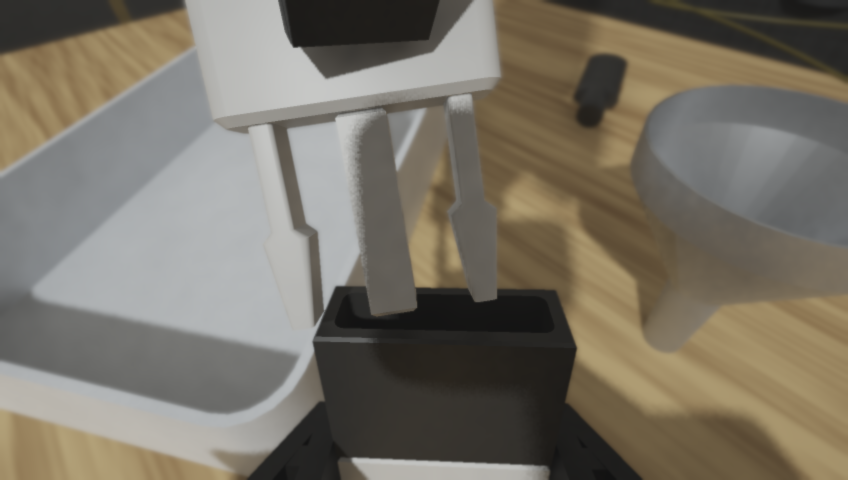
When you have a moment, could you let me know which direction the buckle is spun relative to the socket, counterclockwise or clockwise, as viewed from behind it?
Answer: Counterclockwise

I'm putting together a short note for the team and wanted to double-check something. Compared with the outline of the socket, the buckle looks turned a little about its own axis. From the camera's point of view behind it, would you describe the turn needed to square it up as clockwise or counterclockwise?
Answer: Clockwise

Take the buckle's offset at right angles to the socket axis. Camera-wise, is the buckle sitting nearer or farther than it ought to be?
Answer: nearer

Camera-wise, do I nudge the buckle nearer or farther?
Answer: farther

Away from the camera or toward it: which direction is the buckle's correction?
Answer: Away from the camera.

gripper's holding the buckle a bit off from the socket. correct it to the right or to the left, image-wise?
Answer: to the right

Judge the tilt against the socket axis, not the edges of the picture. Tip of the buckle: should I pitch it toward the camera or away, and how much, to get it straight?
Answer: Away, 20°

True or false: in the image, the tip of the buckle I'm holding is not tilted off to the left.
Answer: True

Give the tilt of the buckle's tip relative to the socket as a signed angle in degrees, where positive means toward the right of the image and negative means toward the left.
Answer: +7°
